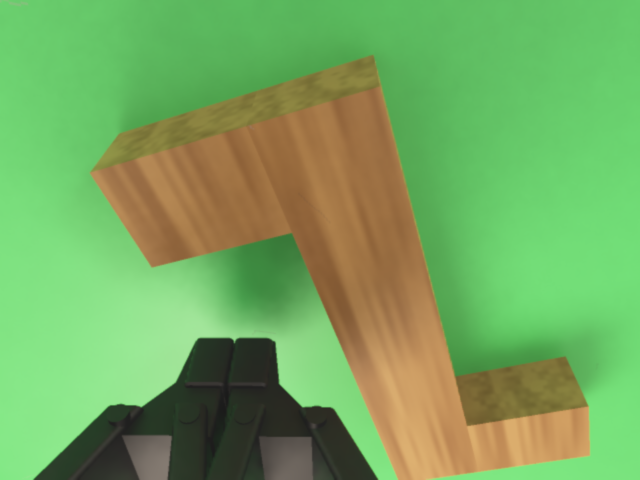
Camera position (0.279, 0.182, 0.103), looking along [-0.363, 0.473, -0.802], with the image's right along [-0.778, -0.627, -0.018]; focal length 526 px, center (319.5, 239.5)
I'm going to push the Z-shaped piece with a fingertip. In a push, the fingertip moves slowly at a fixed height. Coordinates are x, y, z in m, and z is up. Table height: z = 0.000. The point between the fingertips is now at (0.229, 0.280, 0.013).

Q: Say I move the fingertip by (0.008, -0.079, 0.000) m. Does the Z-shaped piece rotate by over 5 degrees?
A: Yes.

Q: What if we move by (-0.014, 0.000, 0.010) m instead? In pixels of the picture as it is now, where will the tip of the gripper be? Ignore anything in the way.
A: (277, 421)
